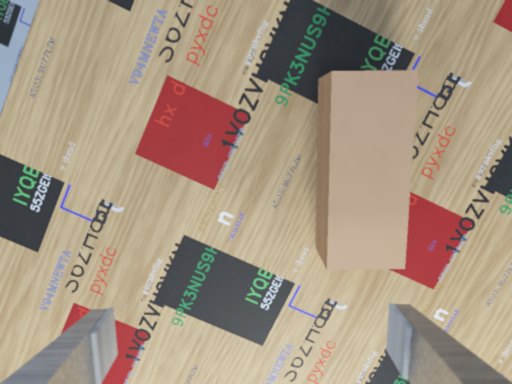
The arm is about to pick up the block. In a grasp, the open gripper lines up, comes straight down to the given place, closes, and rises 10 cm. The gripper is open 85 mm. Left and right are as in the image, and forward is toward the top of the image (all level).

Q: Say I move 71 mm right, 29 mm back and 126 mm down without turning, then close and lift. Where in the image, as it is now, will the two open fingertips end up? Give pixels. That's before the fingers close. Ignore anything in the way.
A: [295, 264] and [423, 262]

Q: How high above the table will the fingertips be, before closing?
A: 24 mm

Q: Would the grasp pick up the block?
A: Yes

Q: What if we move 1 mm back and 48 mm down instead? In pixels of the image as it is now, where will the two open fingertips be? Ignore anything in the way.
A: [154, 271] and [348, 269]

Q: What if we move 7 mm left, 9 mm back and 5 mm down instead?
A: [101, 348] and [358, 344]

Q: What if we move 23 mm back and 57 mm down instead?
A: [161, 308] and [340, 305]

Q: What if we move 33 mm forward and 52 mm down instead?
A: [152, 194] and [349, 192]

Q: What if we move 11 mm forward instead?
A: [113, 297] and [389, 293]

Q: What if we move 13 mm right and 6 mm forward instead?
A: [157, 313] and [430, 309]
